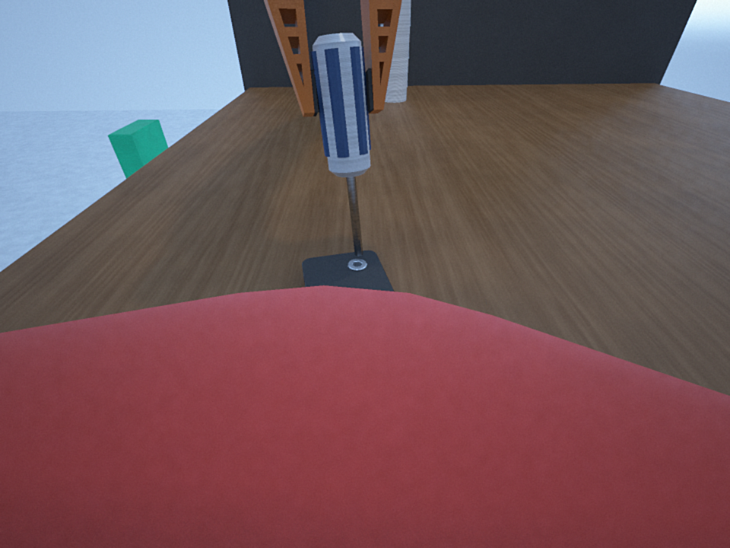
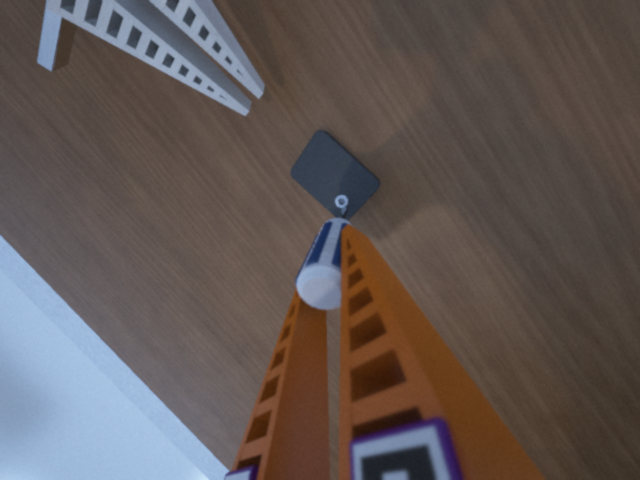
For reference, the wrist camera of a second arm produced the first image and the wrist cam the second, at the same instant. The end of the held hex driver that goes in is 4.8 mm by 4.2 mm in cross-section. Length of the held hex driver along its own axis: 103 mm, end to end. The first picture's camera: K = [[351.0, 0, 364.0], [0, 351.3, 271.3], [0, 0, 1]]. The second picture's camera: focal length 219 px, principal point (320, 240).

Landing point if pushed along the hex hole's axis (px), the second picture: (345, 209)
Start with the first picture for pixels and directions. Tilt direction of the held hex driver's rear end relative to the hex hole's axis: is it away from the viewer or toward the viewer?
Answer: Away
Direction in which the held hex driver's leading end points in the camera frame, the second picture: [0.18, -0.42, 0.89]
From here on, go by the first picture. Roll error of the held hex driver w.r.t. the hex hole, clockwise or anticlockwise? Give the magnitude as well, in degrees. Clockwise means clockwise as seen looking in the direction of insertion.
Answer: Hard to tell from this view: somewhere between 27.0° clockwise and 11.0° anticlockwise. A closer look or another angle would help.
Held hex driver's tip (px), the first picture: (359, 254)
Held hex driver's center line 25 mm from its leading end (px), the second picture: (341, 220)
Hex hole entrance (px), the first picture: (357, 263)
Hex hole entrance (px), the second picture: (341, 201)
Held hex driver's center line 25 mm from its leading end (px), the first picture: (354, 212)
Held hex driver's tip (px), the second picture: (344, 209)
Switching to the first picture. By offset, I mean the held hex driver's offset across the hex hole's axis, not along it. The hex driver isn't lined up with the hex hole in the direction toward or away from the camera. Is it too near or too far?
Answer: Too far
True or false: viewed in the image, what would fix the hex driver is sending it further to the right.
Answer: False
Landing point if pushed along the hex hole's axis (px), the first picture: (359, 257)
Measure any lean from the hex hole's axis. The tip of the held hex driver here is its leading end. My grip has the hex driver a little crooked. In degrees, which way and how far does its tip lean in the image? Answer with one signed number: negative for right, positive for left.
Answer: -4.4°
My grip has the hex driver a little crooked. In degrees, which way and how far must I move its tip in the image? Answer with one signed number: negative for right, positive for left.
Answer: 4.4°
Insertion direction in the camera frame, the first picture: [0.01, 0.80, 0.60]
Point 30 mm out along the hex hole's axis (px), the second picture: (330, 211)
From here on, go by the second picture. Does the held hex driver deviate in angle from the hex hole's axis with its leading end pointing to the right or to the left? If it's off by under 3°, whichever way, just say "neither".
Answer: Left
